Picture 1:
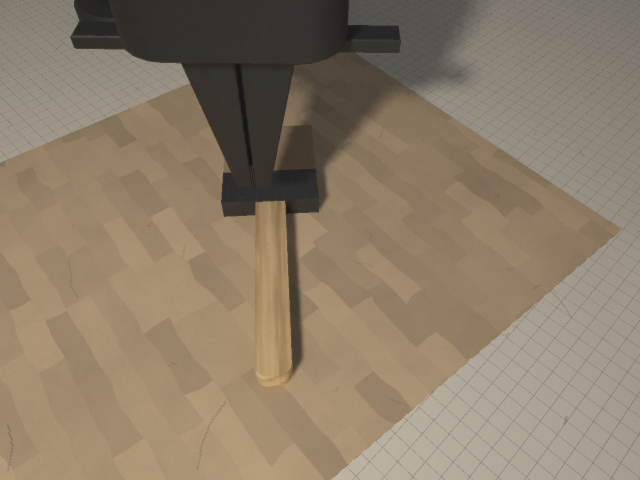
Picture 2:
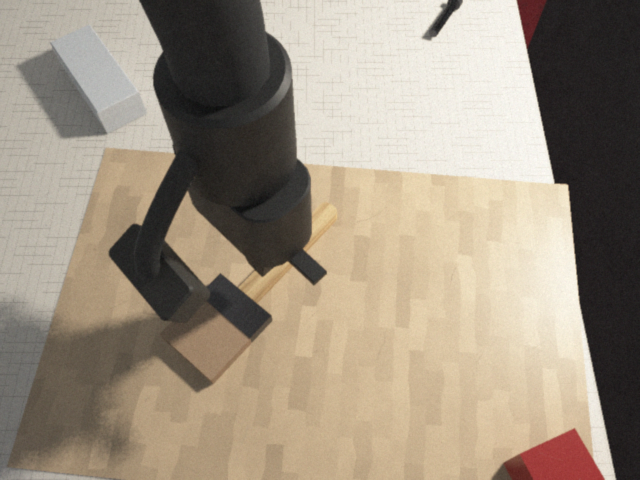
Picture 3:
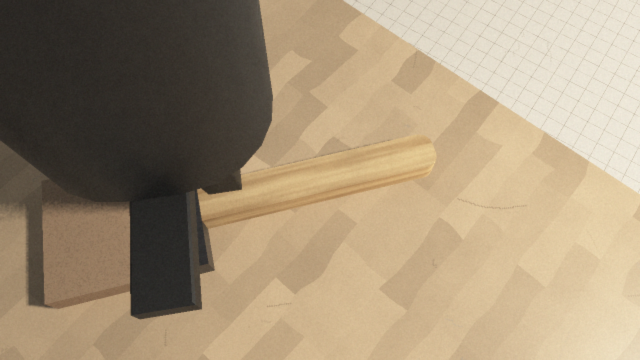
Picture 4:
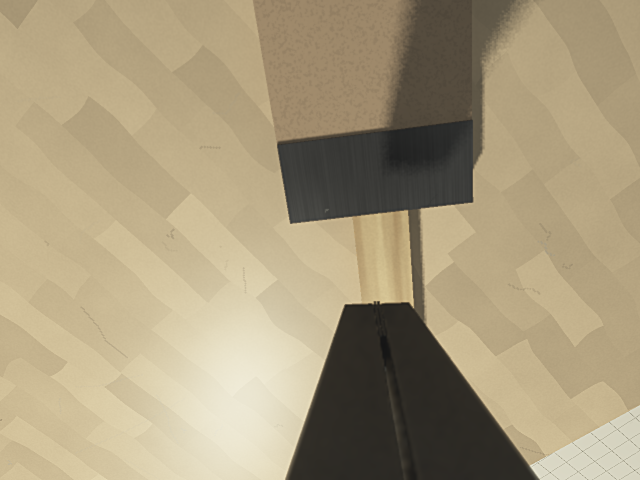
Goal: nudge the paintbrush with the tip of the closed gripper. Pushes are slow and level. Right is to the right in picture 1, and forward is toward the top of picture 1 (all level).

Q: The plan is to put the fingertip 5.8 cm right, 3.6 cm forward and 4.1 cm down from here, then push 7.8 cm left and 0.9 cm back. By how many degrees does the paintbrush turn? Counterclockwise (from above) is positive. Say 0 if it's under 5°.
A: 25
